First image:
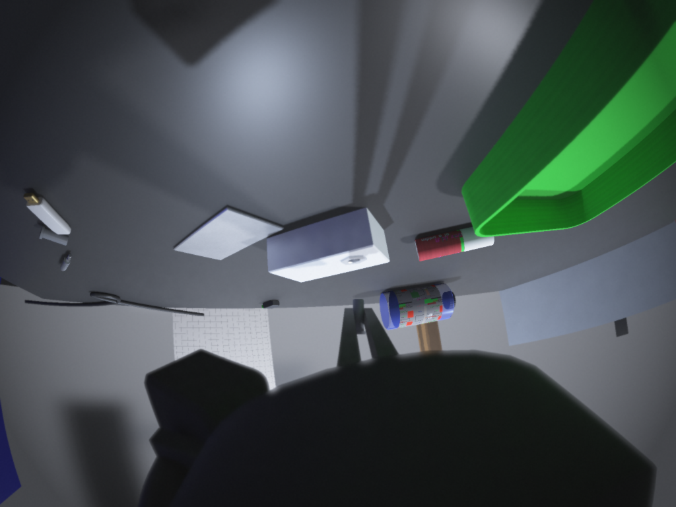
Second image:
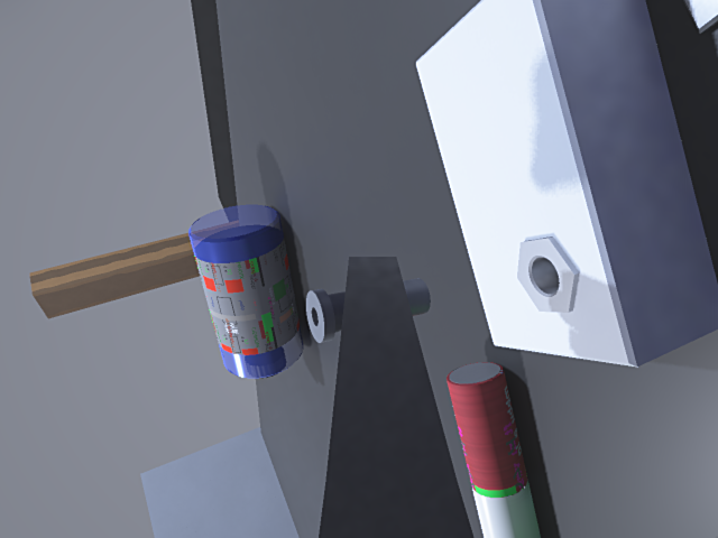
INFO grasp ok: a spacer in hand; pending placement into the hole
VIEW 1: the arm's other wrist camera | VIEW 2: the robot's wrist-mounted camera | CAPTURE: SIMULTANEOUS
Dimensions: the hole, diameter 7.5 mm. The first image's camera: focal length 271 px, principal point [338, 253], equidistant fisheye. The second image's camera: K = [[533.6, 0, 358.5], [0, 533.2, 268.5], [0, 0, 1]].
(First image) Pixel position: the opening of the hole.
[354, 261]

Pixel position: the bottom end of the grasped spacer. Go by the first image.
[358, 299]

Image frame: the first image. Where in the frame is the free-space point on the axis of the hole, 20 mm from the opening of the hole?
[358, 293]

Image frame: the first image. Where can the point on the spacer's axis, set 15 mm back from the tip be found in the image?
[358, 324]

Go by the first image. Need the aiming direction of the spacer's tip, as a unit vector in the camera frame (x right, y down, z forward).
[0.01, -0.95, 0.31]

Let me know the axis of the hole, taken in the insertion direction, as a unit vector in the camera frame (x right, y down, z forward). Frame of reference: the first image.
[-0.13, -0.94, 0.31]

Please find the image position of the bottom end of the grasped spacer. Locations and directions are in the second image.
[421, 295]

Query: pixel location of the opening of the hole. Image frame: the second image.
[543, 276]

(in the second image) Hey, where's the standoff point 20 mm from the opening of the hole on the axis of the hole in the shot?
[456, 307]

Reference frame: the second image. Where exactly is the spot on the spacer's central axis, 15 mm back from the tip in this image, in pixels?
[348, 310]

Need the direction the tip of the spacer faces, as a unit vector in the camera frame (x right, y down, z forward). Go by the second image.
[0.91, -0.15, 0.38]

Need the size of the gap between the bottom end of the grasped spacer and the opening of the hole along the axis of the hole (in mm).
22.8 mm

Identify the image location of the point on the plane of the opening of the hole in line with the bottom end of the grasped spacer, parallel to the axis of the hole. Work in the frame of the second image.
[517, 263]

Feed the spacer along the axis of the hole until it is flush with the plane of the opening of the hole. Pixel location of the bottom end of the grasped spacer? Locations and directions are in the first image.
[353, 264]

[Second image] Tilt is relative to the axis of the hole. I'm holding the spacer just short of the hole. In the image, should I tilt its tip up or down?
Up

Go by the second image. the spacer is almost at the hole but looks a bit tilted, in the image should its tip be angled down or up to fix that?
its tip should be angled up.

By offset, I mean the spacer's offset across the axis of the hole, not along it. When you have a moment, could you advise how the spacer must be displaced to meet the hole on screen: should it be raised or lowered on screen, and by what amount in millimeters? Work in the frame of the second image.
Lowered, 4.2 mm

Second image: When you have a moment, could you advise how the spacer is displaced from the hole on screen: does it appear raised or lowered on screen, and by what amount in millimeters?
Raised, 4.2 mm

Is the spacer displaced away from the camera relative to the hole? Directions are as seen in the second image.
Yes

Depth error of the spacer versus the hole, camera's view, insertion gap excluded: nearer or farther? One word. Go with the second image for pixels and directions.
farther

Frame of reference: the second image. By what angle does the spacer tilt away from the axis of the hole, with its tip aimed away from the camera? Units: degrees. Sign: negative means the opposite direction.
4

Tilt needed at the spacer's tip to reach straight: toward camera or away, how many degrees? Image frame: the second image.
Toward, 4°

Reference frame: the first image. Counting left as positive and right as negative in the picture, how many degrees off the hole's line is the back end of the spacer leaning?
8°
